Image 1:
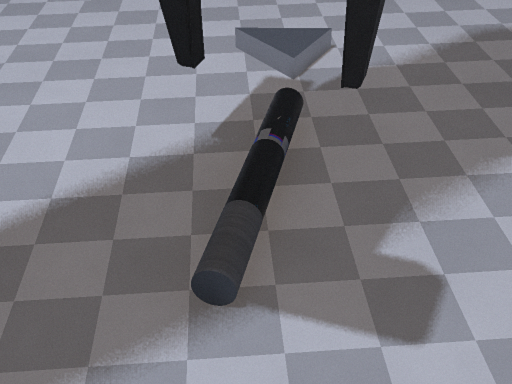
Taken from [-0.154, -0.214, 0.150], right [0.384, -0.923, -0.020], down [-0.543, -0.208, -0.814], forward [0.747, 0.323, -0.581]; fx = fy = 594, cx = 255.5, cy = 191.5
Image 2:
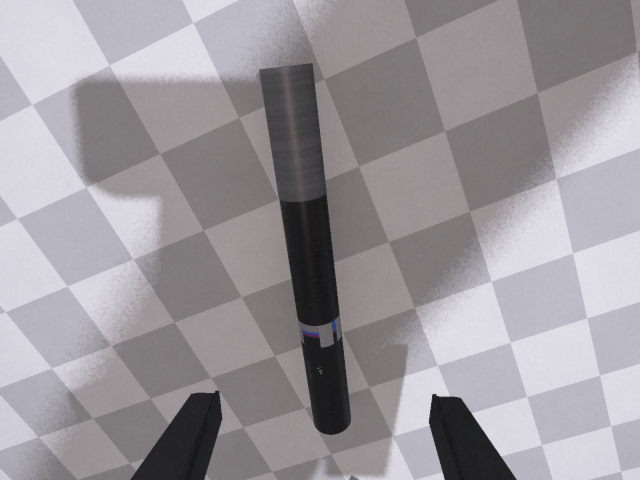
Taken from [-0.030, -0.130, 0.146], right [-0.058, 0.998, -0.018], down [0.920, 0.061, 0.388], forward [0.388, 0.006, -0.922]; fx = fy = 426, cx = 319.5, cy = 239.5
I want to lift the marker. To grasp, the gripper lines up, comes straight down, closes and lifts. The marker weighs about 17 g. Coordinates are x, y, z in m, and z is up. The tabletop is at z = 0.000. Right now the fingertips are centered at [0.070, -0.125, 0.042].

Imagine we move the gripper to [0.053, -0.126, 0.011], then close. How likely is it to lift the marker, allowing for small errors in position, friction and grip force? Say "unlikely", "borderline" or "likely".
borderline

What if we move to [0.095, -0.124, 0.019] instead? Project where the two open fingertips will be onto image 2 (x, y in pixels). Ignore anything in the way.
[238, 410] and [408, 413]

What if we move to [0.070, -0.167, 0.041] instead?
[90, 393] and [297, 396]
